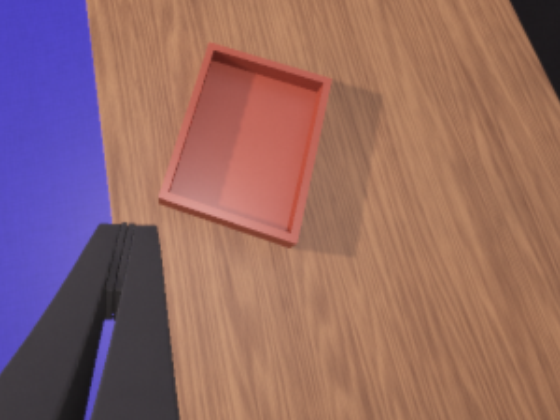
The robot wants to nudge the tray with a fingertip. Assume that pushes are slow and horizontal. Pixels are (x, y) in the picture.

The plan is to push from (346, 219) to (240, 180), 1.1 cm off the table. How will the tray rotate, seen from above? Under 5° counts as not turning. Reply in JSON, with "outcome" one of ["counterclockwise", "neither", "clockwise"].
{"outcome": "clockwise"}
